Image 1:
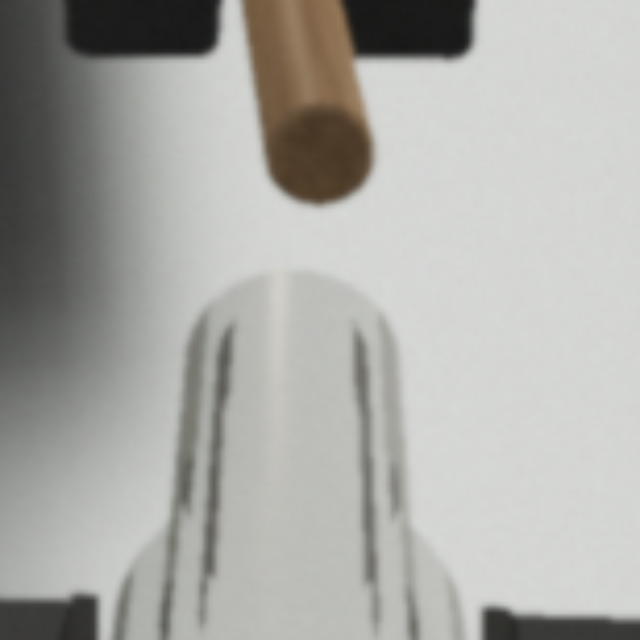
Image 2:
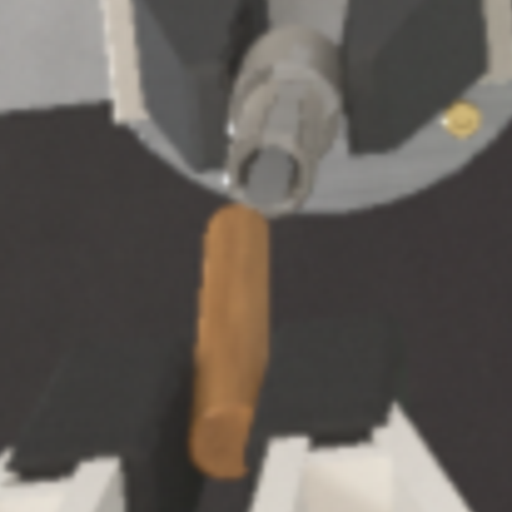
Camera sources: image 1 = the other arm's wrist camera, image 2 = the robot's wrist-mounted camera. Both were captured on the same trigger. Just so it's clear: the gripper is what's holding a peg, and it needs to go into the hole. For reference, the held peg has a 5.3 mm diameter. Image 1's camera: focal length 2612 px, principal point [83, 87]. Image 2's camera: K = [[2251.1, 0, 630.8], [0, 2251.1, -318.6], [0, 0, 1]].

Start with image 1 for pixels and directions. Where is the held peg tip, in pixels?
[320, 157]

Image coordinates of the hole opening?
[292, 362]

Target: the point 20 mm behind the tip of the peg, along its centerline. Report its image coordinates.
[290, 11]

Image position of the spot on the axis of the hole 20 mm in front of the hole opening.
[295, 166]

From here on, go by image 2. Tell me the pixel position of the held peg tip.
[238, 233]

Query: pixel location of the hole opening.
[269, 176]

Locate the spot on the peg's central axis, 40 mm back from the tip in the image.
[230, 418]

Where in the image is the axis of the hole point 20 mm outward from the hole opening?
[251, 247]

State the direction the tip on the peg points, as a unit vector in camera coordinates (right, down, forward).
[-0.16, -0.08, 0.98]

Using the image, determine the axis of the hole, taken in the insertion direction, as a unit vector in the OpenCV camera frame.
[-0.08, -0.09, 0.99]

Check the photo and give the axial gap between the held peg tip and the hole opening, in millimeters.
18.8 mm

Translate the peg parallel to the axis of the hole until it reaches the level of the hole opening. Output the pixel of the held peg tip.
[256, 167]

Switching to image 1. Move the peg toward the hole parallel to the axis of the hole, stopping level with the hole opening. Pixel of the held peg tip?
[322, 342]

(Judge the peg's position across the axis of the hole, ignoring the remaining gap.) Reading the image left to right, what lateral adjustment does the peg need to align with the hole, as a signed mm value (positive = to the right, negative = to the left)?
-1.2 mm

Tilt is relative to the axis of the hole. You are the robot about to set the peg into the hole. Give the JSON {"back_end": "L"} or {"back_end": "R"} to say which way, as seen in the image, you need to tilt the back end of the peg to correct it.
{"back_end": "R"}

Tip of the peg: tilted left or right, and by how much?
Right by 4°

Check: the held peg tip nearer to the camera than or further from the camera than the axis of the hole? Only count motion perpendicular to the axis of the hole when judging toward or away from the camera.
nearer

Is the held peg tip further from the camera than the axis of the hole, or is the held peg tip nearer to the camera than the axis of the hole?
nearer

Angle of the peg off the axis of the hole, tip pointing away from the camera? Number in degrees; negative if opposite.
0

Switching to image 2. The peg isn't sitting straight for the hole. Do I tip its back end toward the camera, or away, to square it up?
Away

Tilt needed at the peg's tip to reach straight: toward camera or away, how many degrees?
Toward, 2°

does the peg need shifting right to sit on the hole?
yes

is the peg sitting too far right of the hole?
no
